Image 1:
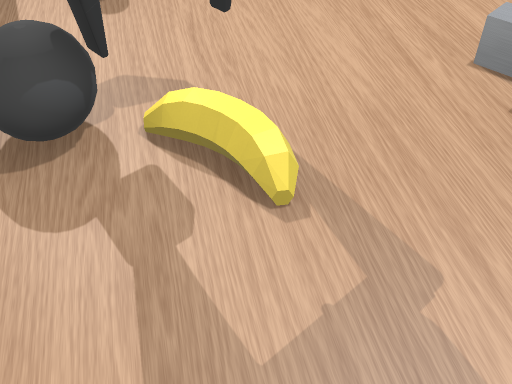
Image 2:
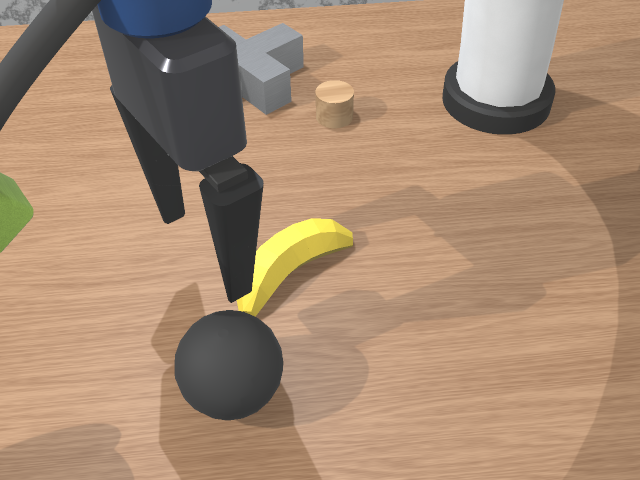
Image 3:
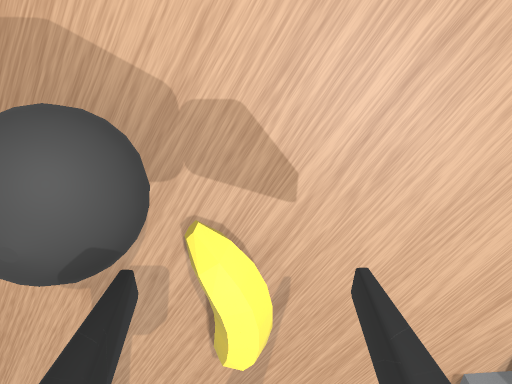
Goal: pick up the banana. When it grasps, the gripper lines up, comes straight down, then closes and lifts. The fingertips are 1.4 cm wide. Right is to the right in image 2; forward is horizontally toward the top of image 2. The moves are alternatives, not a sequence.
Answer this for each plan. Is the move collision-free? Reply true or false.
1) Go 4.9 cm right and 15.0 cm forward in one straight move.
true
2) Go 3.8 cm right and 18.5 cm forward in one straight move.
true
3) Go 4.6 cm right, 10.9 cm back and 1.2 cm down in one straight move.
false
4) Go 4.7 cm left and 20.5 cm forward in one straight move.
true
